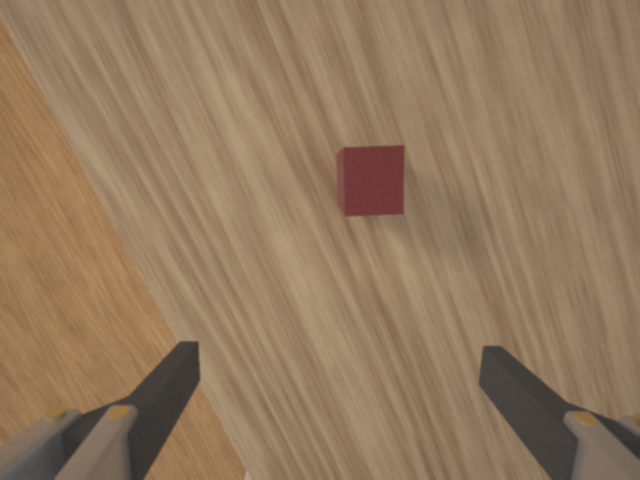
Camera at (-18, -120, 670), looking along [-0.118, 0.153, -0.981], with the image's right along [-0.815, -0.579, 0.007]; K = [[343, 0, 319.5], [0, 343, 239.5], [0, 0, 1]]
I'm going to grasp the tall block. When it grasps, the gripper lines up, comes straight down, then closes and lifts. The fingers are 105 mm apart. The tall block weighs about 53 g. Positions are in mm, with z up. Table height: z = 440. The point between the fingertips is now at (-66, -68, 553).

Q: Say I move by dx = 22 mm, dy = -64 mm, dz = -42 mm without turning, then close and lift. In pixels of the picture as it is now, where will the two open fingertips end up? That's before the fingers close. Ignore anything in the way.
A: (262, 181) and (491, 186)

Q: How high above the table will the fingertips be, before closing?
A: 71 mm

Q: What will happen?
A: The fingers miss it, and close on air.
